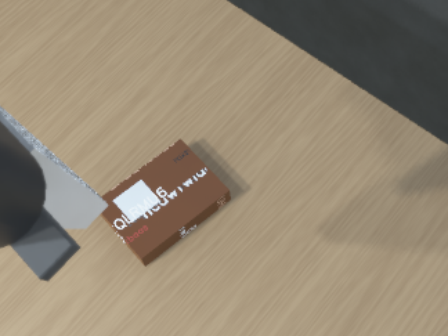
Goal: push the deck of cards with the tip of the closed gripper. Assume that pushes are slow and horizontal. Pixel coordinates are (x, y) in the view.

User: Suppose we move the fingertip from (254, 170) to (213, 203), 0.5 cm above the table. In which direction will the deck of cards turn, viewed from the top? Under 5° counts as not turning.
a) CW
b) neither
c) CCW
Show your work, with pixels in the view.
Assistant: In the view, it goes mostly left.
The center of mass is at (163, 201).
The push's line passes below the center of mass.
Pushing left, below the center of mass, turns it clockwise.
Answer: a
